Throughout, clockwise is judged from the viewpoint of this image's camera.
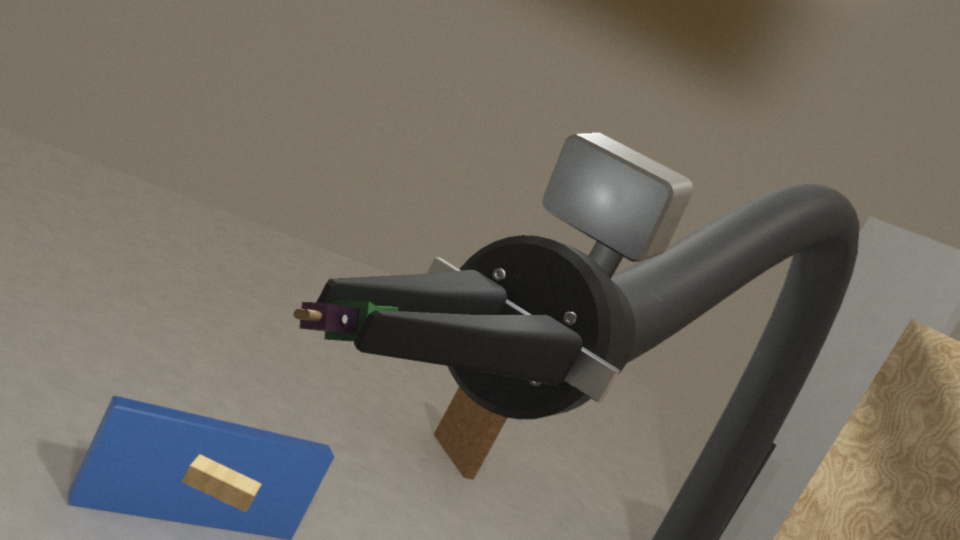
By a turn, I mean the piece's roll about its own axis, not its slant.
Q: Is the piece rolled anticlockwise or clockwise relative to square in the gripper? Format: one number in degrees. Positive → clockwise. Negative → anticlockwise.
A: -27
